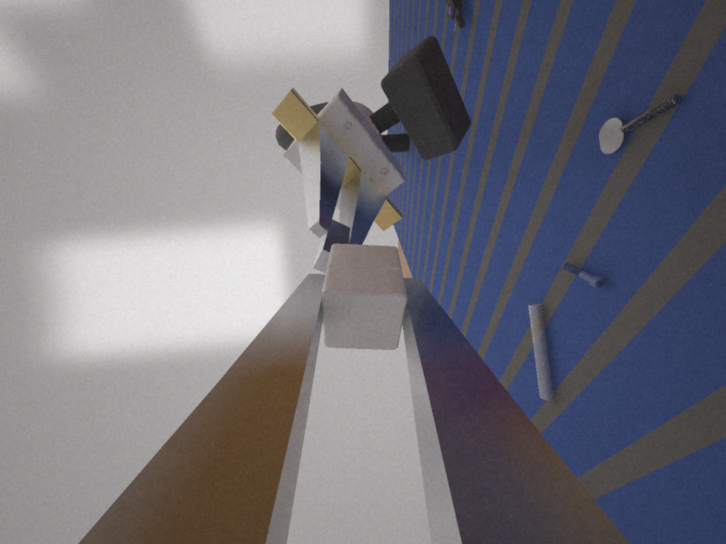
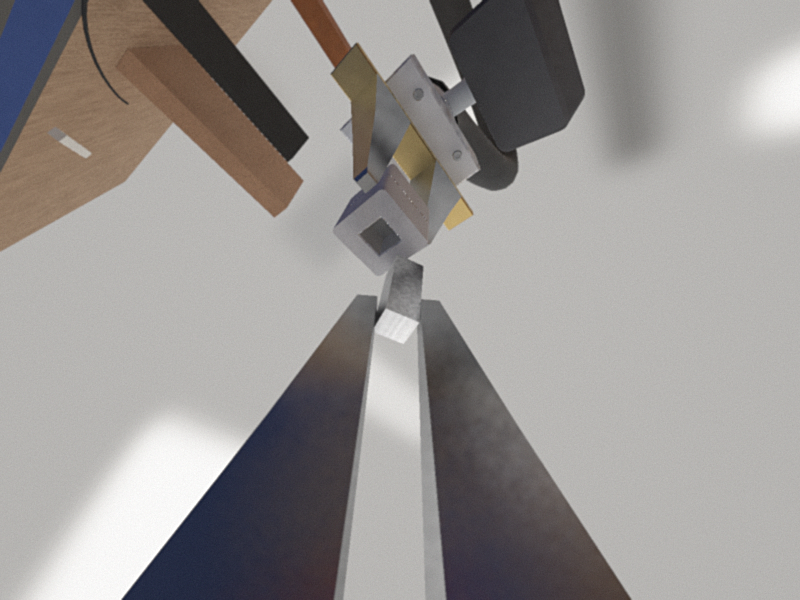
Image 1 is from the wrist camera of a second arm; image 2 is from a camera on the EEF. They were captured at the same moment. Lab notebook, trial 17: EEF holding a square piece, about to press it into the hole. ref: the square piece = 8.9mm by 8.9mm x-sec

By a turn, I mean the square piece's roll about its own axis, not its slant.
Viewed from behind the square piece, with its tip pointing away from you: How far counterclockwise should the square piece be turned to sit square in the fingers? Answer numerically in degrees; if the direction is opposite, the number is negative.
+20

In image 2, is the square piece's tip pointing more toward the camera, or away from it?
away

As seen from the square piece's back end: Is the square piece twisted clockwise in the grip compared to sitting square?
yes

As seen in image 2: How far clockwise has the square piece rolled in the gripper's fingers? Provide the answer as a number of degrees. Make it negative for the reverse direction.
+20
